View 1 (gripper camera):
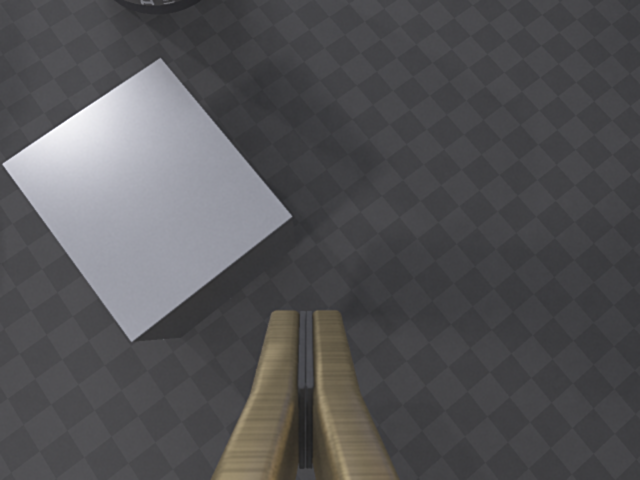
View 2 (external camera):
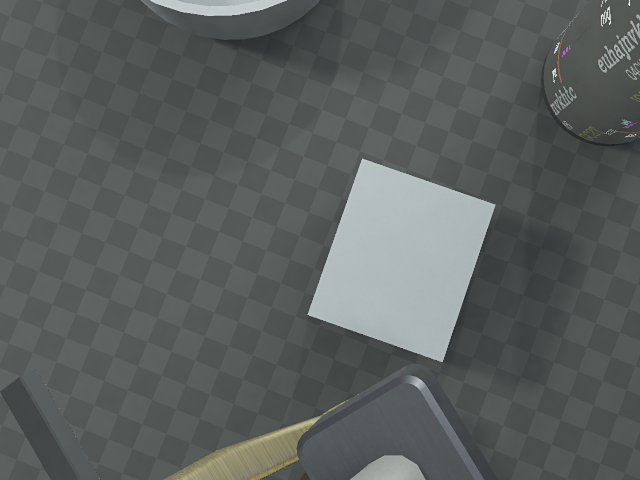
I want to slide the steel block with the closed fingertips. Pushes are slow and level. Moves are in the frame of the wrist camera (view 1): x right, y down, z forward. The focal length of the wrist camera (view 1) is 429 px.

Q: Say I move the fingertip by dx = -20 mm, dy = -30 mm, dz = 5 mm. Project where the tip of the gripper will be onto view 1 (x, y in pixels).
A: [236, 237]

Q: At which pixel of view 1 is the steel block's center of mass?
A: [171, 211]

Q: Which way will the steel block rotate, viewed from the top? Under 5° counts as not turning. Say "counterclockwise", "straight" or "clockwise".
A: counterclockwise

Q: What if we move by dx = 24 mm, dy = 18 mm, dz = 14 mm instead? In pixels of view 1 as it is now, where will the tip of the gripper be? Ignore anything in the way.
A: [387, 393]

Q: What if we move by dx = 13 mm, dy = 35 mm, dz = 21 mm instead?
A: [347, 440]
